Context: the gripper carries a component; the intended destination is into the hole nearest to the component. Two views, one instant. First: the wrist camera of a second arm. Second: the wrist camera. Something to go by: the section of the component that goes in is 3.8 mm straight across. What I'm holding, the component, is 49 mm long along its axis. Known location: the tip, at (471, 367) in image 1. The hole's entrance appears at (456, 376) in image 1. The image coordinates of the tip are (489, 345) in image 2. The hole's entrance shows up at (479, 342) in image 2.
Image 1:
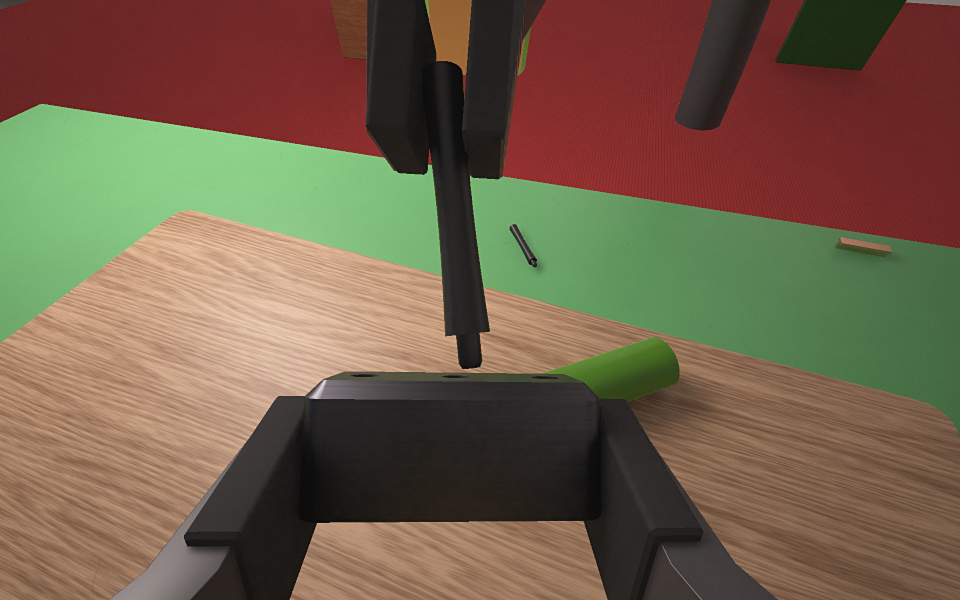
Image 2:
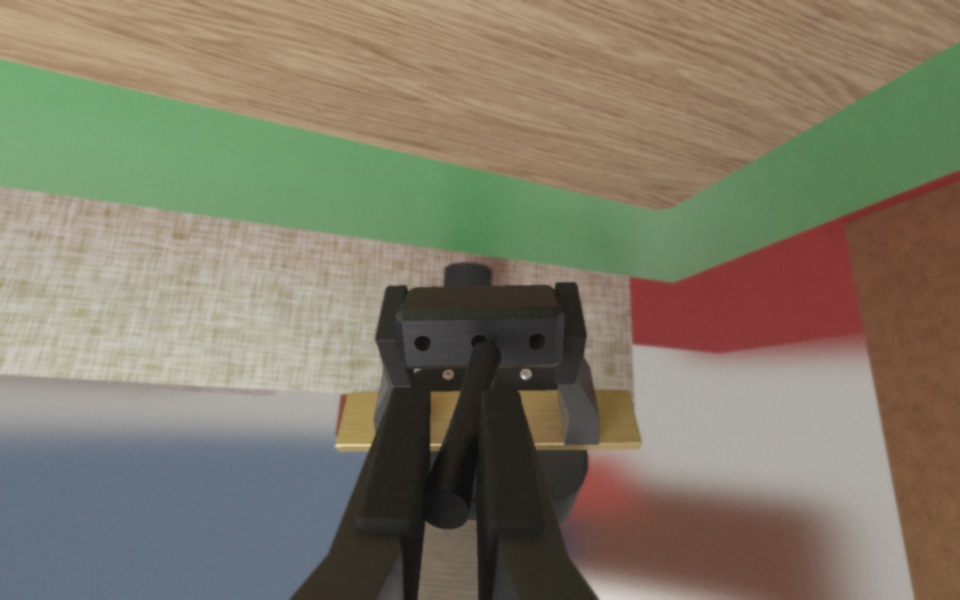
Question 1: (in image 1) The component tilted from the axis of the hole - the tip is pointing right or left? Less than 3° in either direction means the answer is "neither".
right
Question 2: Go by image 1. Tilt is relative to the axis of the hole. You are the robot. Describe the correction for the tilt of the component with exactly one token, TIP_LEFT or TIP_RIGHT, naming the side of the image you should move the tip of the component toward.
TIP_LEFT
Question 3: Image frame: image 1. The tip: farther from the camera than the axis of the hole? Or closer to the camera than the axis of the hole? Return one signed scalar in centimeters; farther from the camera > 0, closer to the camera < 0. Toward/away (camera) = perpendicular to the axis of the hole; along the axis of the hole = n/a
0.00
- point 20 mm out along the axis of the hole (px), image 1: (459, 252)
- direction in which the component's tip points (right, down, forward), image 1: [0.10, 0.99, -0.07]
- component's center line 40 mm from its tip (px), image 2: (456, 461)
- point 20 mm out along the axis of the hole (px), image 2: (477, 387)
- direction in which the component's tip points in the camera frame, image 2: [0.15, -0.36, 0.92]
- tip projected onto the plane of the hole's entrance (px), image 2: (489, 342)
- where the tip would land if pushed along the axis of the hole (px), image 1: (470, 376)
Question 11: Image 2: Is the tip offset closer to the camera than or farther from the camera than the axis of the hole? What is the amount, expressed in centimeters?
closer, 0.01 cm
